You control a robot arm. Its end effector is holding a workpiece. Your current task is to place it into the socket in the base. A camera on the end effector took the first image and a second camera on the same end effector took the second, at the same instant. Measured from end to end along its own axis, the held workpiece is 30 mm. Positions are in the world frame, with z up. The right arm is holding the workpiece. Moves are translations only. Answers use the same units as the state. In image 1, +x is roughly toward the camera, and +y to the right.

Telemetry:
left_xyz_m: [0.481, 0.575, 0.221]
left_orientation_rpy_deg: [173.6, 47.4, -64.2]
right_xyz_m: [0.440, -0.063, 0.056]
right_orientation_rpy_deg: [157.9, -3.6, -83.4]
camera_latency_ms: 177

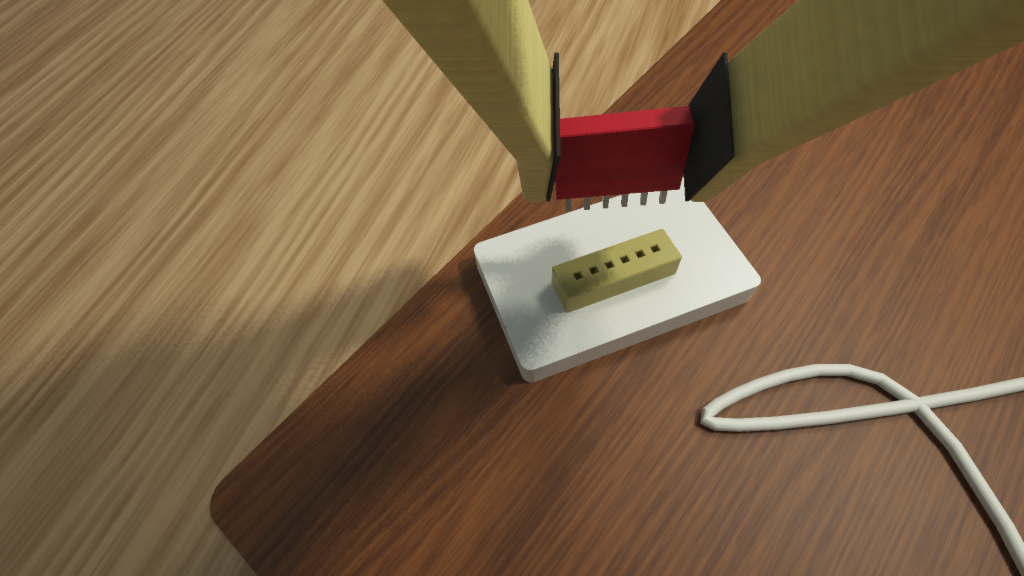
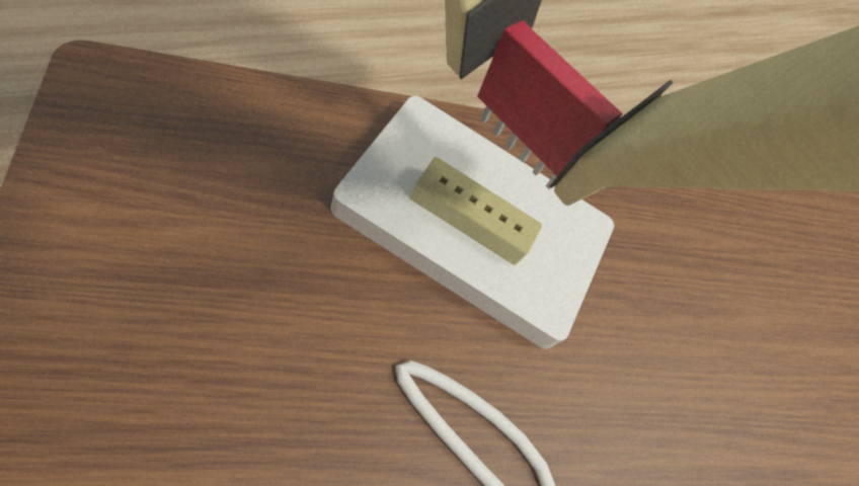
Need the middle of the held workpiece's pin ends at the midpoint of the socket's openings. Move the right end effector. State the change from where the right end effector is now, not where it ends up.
[0.006, 0.003, -0.019]

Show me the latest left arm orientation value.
[173.6, 47.4, -64.2]
